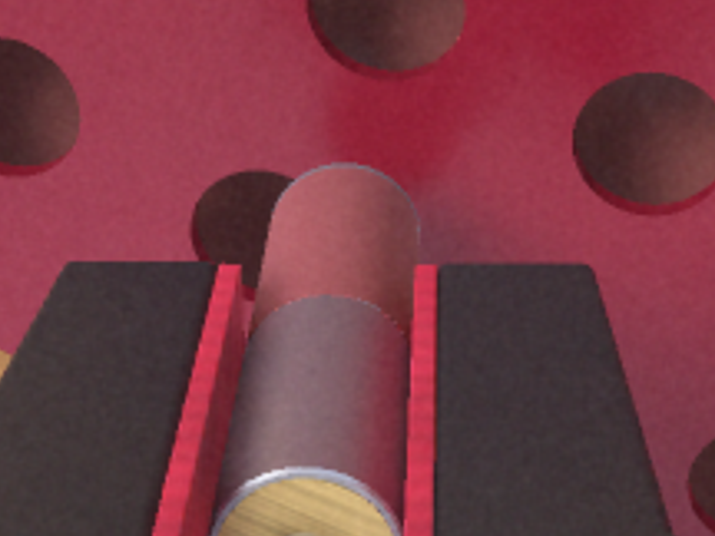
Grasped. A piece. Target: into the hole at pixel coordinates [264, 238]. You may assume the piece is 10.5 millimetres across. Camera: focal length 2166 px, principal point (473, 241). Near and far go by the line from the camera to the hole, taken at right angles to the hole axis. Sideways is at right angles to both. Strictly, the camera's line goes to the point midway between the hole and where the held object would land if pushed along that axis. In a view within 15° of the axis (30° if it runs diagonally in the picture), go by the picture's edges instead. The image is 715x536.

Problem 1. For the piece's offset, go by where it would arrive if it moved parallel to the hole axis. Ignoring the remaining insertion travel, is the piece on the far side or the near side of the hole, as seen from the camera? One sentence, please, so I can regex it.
It is on the near side.
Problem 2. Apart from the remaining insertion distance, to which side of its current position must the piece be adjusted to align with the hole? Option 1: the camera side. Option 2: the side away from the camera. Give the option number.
2
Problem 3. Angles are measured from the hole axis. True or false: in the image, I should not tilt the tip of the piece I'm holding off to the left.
True
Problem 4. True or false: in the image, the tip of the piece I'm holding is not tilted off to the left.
False
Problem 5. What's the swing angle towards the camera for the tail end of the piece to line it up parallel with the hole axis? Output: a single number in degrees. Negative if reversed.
-8
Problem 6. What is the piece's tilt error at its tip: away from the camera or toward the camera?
The tip is off by 8° away from the camera.
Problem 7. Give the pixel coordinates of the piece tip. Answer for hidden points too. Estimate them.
(345, 231)
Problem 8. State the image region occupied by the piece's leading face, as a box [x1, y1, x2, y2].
[273, 164, 416, 296]
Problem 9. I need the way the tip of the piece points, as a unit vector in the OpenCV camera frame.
[-0.01, -0.39, 0.92]
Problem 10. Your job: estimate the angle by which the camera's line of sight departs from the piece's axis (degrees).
23
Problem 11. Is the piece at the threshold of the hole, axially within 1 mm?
No
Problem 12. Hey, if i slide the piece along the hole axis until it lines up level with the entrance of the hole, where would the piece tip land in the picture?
(364, 185)
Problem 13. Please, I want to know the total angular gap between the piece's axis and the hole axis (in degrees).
10
